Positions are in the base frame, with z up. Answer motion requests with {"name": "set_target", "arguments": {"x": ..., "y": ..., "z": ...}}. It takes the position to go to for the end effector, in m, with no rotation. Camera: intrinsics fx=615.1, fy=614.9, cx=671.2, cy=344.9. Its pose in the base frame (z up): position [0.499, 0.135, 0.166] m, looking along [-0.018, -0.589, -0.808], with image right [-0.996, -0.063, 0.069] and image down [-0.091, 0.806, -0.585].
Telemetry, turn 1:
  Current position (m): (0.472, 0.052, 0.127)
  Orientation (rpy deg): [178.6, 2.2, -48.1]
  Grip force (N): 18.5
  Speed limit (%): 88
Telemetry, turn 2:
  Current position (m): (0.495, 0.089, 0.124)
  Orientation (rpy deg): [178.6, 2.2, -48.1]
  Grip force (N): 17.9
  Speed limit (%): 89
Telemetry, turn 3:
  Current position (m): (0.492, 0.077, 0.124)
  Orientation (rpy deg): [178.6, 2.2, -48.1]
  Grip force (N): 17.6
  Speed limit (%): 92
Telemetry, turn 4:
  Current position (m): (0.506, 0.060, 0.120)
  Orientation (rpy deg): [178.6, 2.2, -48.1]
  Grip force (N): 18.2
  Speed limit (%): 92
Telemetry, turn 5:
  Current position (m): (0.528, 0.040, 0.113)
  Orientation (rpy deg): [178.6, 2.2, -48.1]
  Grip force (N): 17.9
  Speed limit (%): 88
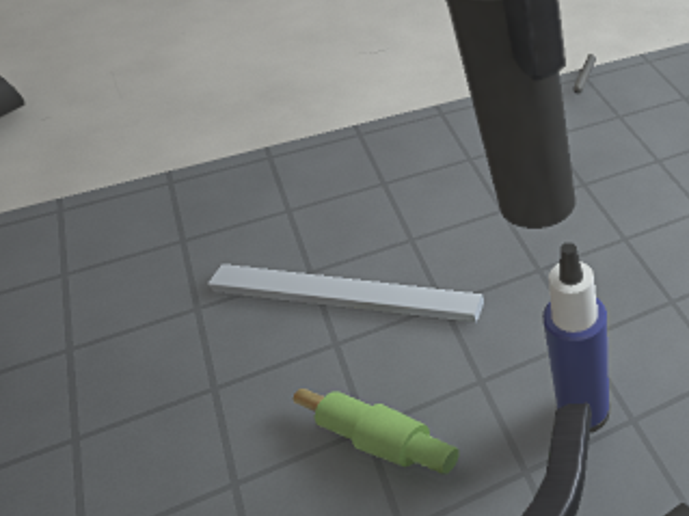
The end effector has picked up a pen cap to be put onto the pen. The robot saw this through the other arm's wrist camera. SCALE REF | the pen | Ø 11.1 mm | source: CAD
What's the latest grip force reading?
17.9 N
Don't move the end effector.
{"name": "set_target", "arguments": {"x": 0.528, "y": 0.040, "z": 0.113}}
